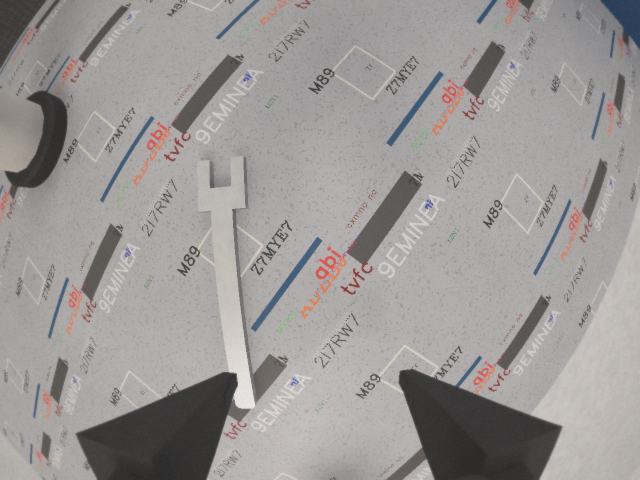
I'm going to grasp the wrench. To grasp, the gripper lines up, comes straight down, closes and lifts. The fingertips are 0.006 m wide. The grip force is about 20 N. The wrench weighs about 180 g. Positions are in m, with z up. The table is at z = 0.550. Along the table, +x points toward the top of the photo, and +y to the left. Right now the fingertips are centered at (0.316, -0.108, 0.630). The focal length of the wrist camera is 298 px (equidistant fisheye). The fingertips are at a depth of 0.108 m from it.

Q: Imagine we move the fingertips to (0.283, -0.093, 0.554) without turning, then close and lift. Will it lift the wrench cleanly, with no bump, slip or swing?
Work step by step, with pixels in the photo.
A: Open fingertips: (248, 366) and (344, 367)
Their height above the table: 0.004 m
Way in: a finger hits the wrench at (246, 373).
Answer: No
